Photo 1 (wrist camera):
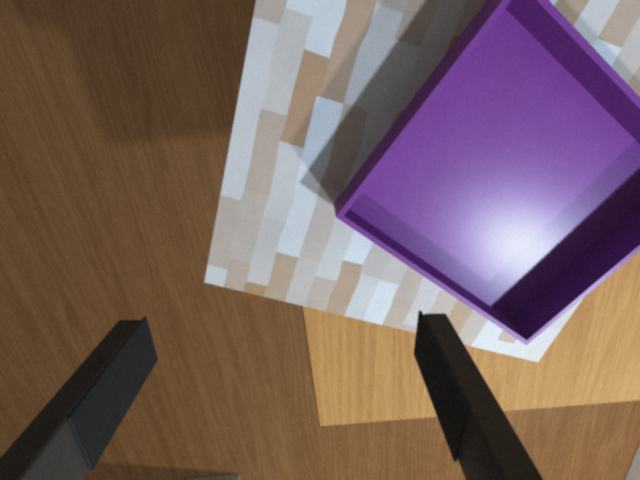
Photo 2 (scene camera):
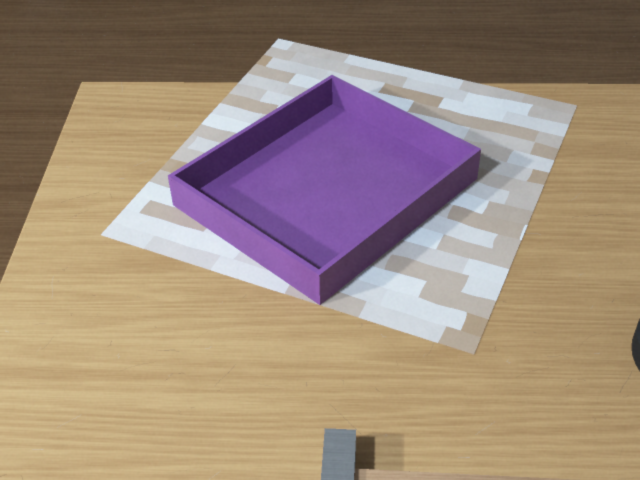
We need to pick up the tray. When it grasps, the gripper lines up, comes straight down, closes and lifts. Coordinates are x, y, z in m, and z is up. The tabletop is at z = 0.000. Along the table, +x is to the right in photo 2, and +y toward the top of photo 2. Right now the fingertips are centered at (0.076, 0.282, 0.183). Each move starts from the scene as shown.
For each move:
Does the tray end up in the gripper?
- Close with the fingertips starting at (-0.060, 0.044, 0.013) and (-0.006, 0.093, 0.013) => Yes
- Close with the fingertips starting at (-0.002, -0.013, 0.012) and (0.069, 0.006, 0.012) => No
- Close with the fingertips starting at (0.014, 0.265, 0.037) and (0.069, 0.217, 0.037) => No
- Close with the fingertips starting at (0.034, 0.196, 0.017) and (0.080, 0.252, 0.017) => Yes
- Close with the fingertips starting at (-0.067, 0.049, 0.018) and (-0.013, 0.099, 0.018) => Yes
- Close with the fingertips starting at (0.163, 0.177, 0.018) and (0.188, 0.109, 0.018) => No
